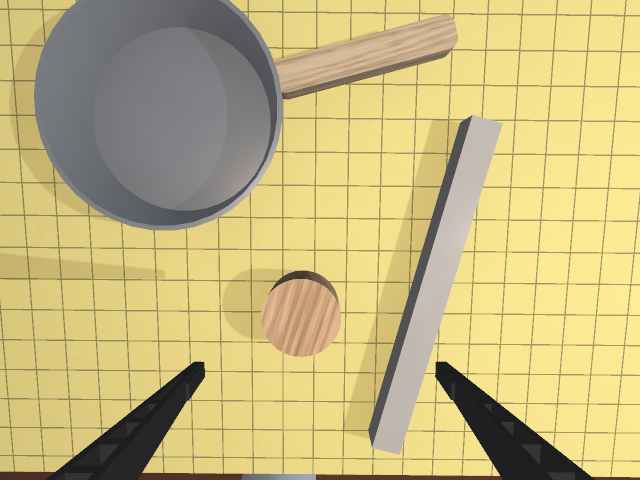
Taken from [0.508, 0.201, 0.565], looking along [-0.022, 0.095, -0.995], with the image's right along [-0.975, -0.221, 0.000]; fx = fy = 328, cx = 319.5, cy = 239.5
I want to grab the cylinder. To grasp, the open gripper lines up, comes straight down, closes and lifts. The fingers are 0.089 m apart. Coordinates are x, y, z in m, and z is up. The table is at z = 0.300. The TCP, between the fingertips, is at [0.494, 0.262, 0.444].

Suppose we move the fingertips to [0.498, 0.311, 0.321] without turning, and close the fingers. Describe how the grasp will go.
A finger catches its edge, and pushes it aside.

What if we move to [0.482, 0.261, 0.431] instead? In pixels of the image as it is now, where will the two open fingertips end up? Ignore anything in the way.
[243, 359] and [452, 359]

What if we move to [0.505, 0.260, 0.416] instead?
[204, 332] and [393, 331]

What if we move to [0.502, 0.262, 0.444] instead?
[185, 364] and [415, 364]

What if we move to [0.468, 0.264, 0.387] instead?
[286, 332] and [444, 332]

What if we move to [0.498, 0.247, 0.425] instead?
[218, 314] and [421, 314]

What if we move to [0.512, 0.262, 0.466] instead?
[126, 392] and [406, 391]

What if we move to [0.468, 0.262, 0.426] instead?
[277, 362] and [478, 362]

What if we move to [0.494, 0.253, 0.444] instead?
[209, 346] and [441, 346]
